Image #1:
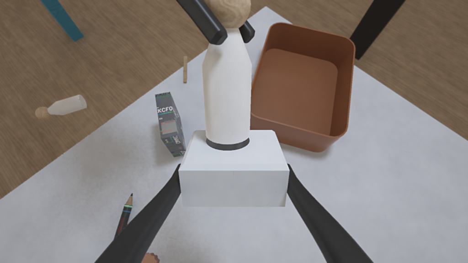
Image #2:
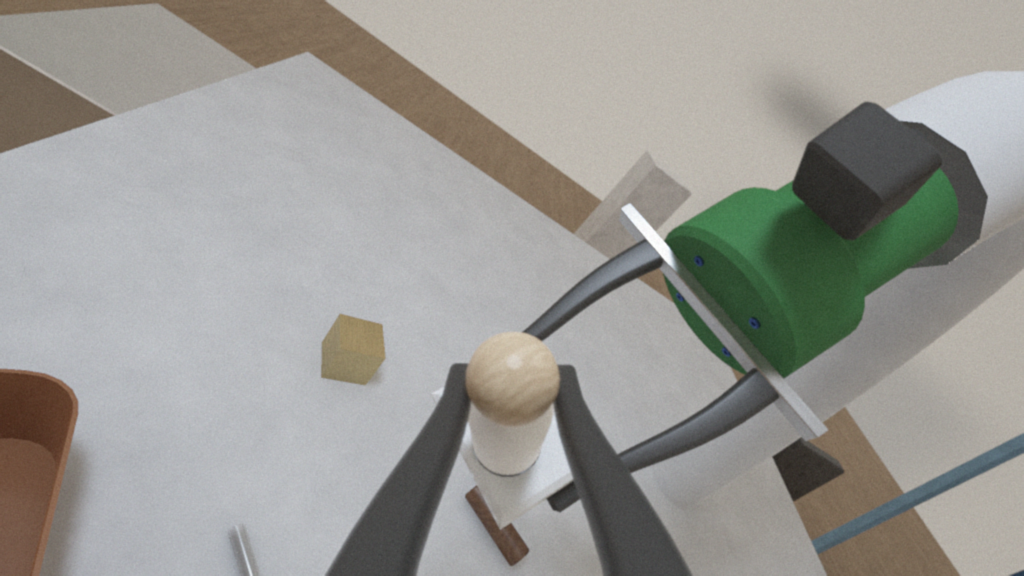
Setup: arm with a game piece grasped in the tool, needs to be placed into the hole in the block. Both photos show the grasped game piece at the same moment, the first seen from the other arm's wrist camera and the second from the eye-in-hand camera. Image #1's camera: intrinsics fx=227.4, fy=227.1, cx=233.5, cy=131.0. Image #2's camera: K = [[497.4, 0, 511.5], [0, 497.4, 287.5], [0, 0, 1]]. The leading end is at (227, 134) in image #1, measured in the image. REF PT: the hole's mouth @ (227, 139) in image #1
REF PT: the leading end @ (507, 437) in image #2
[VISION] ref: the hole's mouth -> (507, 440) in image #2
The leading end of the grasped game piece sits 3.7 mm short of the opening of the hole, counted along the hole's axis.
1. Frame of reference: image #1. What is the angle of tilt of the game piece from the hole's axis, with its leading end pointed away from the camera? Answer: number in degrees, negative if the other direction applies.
0
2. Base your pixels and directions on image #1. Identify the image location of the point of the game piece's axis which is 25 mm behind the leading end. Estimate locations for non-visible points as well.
(227, 94)
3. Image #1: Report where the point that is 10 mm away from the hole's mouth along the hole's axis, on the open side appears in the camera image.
(227, 125)
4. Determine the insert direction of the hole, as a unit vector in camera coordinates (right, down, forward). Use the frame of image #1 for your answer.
[0.00, 0.91, 0.42]
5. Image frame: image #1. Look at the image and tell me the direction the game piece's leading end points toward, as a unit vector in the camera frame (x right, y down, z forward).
[0.00, 0.91, 0.42]
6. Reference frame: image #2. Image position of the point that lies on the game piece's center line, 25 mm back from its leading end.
(508, 421)
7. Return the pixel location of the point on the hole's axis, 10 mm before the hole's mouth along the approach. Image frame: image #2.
(507, 434)
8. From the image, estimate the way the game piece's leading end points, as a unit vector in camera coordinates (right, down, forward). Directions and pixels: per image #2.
[-0.03, 0.48, 0.88]
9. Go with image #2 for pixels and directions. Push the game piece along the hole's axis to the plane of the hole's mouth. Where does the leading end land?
(507, 440)
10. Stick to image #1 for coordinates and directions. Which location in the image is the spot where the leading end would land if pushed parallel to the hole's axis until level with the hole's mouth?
(227, 139)
